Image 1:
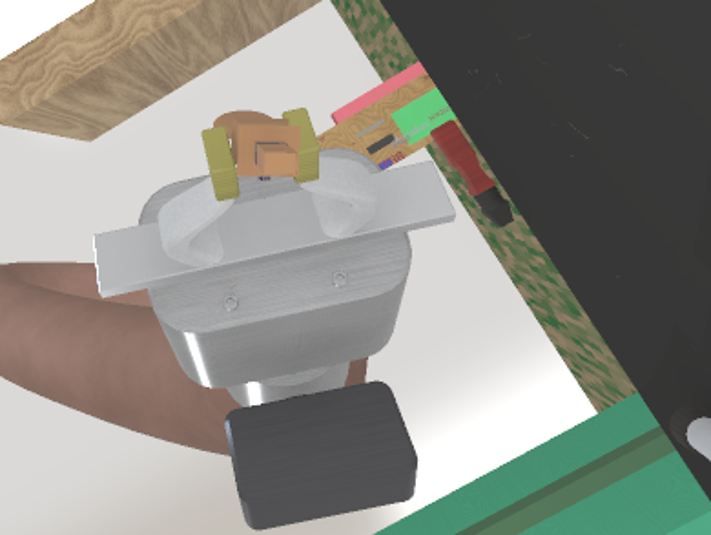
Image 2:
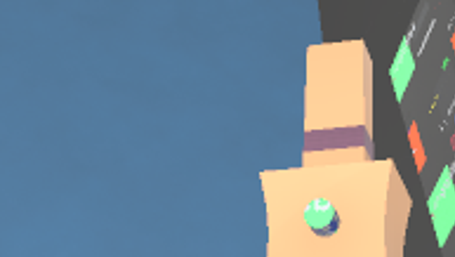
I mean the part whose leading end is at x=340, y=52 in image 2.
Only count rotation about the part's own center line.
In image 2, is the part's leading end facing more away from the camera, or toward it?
away
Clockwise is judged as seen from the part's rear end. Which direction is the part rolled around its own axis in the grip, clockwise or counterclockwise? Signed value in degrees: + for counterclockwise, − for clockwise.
+14.1
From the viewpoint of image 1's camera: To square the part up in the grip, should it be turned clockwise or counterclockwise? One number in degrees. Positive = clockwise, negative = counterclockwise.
-14.1
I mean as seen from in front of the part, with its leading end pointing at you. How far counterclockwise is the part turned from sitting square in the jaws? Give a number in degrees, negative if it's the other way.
-14.1
